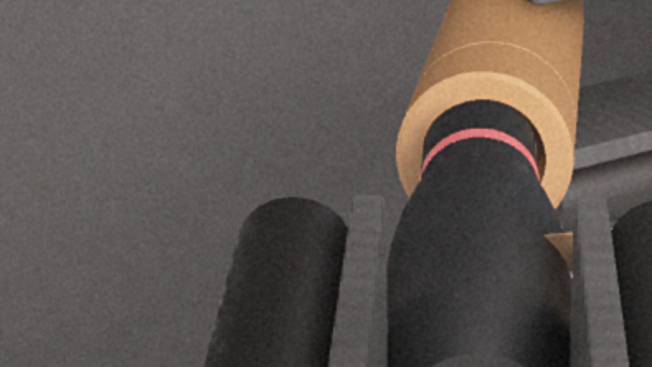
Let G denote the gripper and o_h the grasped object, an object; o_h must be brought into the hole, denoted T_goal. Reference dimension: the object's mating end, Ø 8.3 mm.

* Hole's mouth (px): (484, 158)
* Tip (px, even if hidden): (479, 148)
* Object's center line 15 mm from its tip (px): (479, 258)
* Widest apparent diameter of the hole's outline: 124 px
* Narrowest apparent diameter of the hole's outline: 117 px
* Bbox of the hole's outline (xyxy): [422, 99, 546, 217]
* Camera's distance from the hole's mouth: 13.0 cm
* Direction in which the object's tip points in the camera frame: [0.01, -0.36, 0.93]
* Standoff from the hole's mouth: 5.1 mm
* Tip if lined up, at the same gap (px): (478, 182)
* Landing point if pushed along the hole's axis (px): (485, 126)
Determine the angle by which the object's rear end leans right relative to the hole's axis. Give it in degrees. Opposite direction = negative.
6.1
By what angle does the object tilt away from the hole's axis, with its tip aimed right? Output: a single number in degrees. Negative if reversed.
-6.1
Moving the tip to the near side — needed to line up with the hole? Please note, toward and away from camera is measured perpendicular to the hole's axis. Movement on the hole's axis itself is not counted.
No
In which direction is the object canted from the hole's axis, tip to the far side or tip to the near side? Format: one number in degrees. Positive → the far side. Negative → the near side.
-7.7
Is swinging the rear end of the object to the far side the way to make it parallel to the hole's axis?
No
